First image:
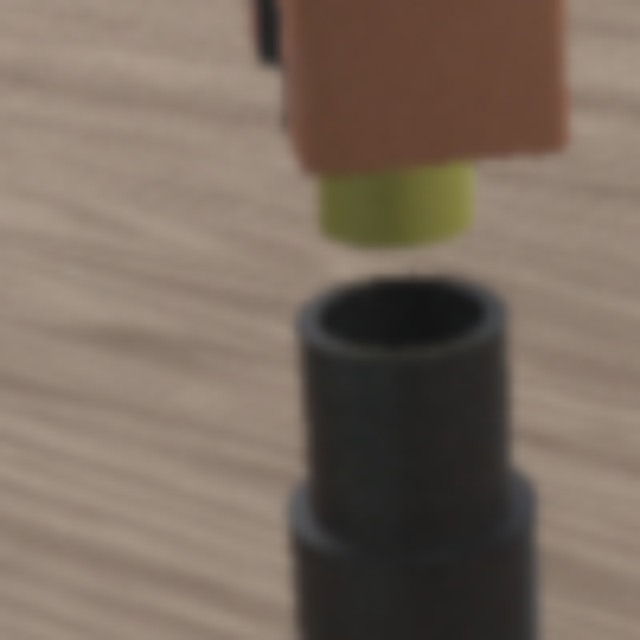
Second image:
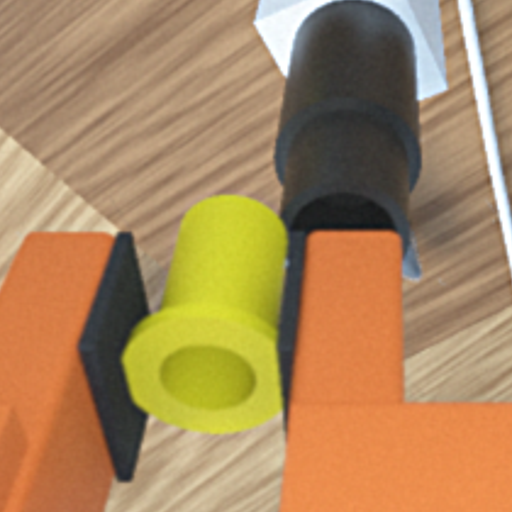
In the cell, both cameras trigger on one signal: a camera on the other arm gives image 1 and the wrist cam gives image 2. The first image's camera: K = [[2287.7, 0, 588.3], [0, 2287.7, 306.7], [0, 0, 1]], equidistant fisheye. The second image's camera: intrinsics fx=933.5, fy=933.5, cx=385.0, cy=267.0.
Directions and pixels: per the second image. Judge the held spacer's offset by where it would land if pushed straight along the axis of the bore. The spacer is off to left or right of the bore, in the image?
Left
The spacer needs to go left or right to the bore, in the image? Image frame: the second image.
Right
